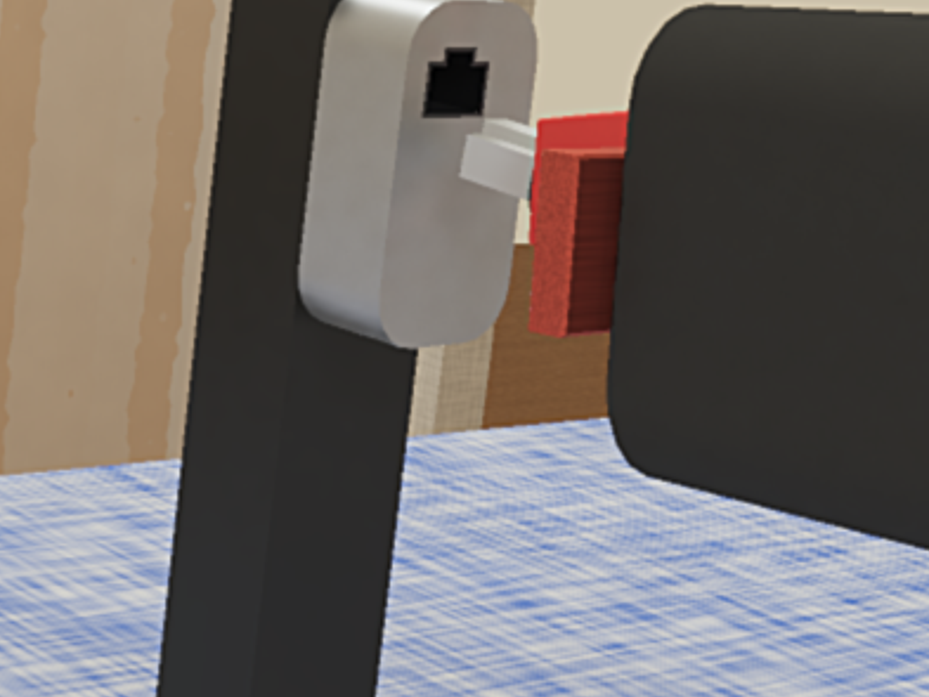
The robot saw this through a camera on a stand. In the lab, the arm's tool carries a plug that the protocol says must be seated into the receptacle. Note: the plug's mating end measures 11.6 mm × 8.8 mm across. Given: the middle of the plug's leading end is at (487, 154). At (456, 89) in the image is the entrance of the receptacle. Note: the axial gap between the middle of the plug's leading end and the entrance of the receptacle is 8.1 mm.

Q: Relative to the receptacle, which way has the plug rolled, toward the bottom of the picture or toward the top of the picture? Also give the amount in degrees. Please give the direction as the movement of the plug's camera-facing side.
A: 0 degrees
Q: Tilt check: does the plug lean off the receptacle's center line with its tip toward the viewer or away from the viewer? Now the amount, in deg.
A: Toward, 3 degrees
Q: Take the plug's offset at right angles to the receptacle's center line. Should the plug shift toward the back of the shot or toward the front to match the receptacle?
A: Toward the front
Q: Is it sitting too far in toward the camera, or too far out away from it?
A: Too far out away from it
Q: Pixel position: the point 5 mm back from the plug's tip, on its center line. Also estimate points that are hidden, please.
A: (511, 162)
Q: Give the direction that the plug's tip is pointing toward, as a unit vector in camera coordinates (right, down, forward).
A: [-0.75, -0.27, 0.60]
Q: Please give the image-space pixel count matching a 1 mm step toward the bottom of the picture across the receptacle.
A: 6.5
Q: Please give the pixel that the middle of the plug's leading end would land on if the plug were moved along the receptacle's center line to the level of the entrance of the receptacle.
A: (448, 144)
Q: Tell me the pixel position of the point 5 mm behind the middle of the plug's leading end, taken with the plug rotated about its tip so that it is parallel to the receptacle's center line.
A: (511, 160)
